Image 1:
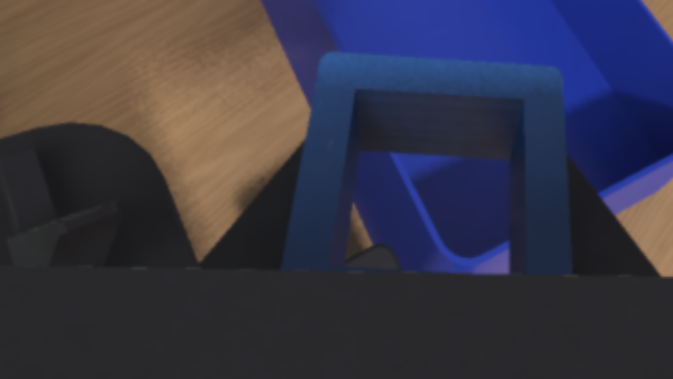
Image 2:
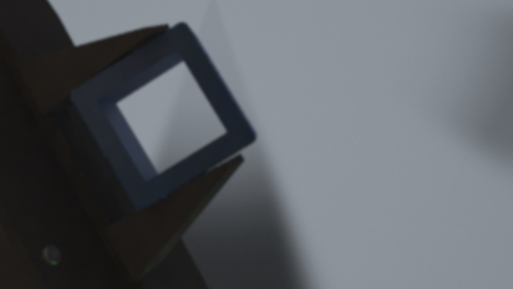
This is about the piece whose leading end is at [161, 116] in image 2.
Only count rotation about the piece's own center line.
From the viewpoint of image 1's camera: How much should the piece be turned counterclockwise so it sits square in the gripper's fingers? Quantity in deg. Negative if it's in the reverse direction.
2
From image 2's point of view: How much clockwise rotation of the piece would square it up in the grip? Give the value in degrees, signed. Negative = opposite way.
2
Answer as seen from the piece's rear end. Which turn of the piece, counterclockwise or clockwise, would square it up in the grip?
counterclockwise
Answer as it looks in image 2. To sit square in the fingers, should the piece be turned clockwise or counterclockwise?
clockwise
